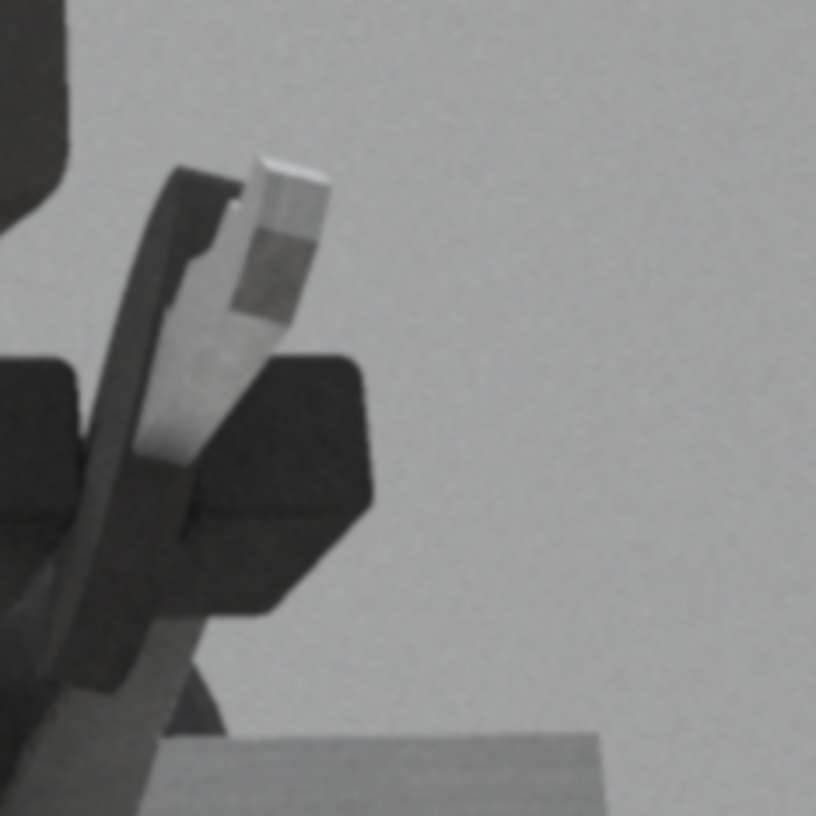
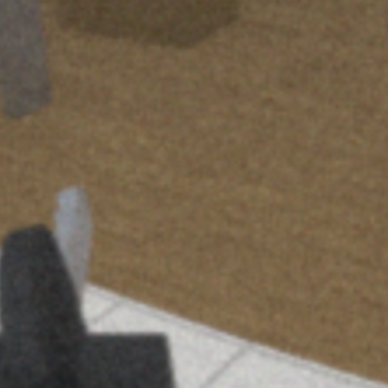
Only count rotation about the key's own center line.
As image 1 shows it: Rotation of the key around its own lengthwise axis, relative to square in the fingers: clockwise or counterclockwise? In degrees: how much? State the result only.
clockwise, 16 degrees
